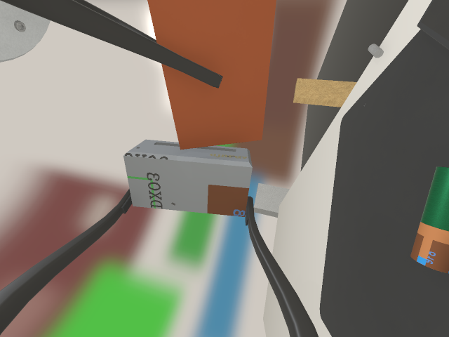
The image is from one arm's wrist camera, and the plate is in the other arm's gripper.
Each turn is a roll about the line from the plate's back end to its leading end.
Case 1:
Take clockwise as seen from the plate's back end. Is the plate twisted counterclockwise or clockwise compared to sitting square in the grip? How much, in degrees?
Counterclockwise, 13 degrees
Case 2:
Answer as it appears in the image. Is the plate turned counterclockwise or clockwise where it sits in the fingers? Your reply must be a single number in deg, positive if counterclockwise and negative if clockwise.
+13
